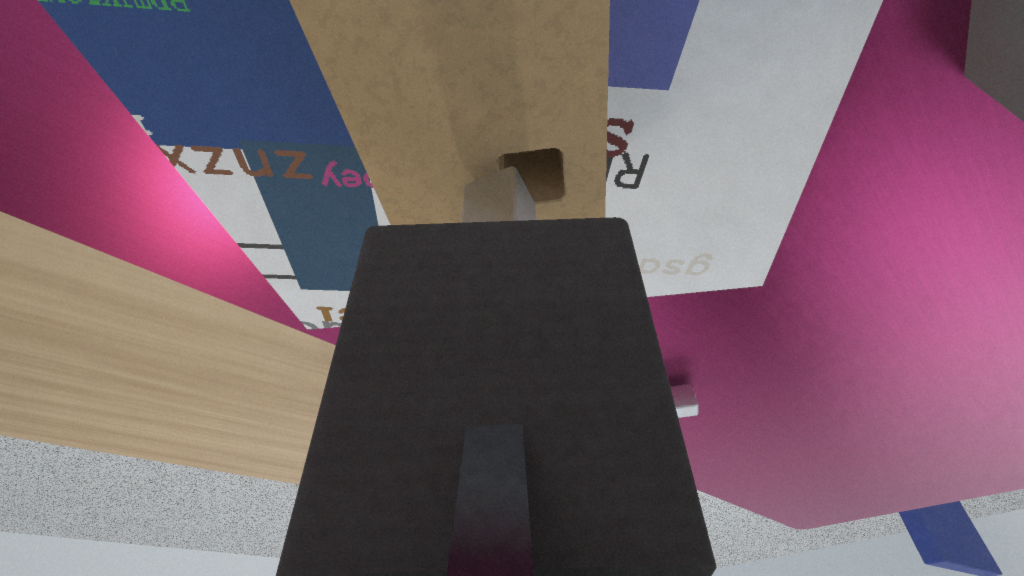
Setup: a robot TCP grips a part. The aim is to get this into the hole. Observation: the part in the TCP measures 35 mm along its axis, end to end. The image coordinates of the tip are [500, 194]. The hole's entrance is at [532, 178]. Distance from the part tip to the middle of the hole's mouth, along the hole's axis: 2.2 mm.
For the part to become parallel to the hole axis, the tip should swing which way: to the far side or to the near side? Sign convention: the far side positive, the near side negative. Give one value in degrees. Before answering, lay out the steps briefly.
If it were straight, the part would be seen about 39° from end-on
It's seen about 38° from end-on
Its tail end leans 39 - 38 = 1° to the near side, so its tip points to the far side
So: -1
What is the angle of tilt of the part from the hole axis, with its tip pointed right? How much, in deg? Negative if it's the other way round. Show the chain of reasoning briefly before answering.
Tip at [500, 194]
10 mm back along its center line: [500, 236]
If it were straight, that would be at [500, 237]
The difference has a component of 0.1 px left
At about 6.63 px/mm, that's 0.1 / 6.63 = 0.0 mm
Its tail end leans asin(0.0 / 10) = 0° that way
So: 0
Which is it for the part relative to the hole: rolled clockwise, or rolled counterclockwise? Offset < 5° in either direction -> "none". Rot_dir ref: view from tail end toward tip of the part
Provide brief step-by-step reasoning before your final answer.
Across its tip, its midline runs from [478, 203] to [523, 186]
Matched to the hole, that would run from [475, 197] to [525, 191]
So it's rolled about 17° counterclockwise
So: counterclockwise
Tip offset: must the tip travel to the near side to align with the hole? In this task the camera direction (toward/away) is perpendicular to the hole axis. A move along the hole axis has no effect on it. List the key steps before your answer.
Tip at [500, 194], hole at [532, 178]
Gap along the axis ≈ 2.2 mm
Pushed straight in, it lands at [500, 186]
Its miss has a component of 6.3 px to the far side
Scale that way ≈ 4.88 px/mm
Offset = 6.3 / 4.88 = 1.3 mm
So: yes
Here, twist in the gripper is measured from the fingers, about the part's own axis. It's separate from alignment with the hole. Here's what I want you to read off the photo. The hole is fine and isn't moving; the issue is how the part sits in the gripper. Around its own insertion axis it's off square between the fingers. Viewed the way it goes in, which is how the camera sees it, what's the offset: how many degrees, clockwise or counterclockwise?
23 degrees counterclockwise
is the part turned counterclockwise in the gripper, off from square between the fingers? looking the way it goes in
yes
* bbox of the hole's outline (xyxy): [496, 147, 565, 206]
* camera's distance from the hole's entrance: 8.0 cm
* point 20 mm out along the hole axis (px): [538, 268]
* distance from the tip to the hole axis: 5.5 mm
